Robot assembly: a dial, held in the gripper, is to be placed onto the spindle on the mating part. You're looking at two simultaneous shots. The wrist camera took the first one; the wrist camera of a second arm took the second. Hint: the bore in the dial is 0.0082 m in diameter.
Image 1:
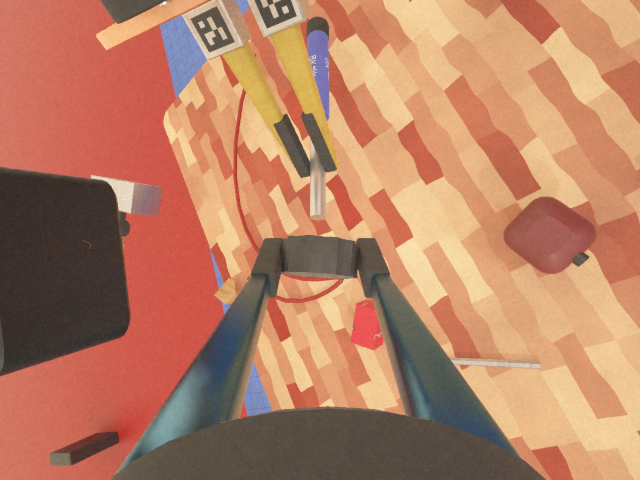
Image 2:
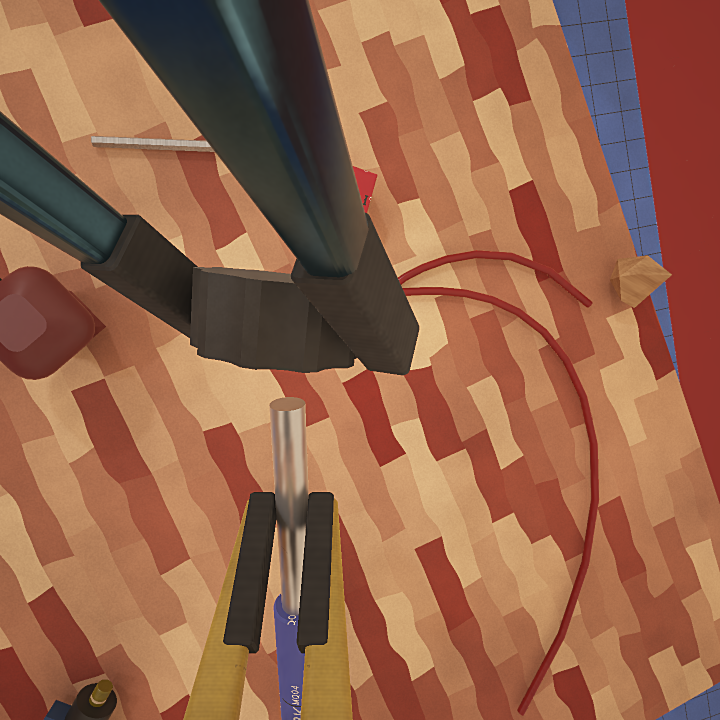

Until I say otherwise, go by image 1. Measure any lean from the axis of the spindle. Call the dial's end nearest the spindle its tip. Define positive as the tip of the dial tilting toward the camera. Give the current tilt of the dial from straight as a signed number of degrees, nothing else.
7
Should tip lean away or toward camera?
away
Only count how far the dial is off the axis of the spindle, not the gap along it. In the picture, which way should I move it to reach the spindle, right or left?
left
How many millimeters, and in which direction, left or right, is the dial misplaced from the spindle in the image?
1 mm, right
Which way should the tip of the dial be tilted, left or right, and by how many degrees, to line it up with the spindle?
Left, 4 degrees
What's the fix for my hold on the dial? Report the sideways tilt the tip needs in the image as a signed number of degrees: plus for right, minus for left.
-4°
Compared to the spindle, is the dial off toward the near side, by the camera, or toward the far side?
Toward the near side, 1 mm.
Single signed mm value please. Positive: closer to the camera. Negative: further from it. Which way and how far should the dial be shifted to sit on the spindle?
-1
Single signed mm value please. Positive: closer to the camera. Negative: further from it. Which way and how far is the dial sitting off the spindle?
1
